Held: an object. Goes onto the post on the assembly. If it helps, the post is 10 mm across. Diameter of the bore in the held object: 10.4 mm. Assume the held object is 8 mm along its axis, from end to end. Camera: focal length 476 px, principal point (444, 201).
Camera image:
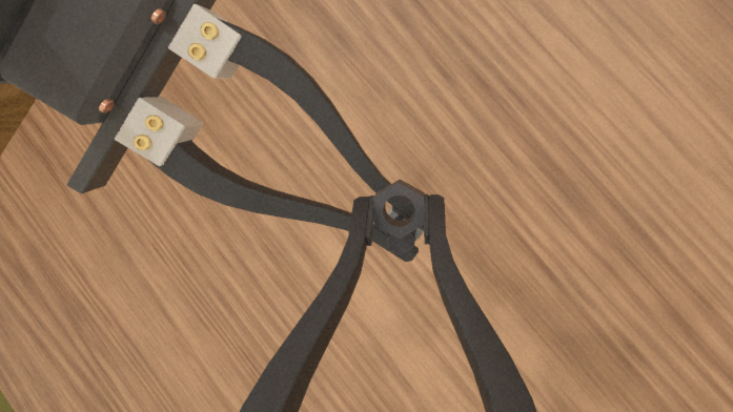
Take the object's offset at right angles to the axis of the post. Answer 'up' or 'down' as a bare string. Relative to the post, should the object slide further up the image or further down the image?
down
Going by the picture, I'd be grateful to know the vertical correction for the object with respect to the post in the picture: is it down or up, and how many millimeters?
Down, 13.5 mm
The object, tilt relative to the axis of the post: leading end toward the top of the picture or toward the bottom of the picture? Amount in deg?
0.0°
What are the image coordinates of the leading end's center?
(400, 205)
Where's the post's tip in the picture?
(400, 242)
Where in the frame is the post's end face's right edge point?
(414, 242)
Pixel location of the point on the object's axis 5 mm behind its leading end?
(399, 208)
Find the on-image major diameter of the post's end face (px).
27 px
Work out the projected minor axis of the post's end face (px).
26 px
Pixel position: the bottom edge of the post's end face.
(401, 255)
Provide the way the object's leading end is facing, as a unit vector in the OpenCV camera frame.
[-0.03, -0.20, 0.98]
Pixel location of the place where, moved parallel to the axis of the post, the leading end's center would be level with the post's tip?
(401, 204)
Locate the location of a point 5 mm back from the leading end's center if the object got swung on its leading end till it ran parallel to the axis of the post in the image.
(399, 208)
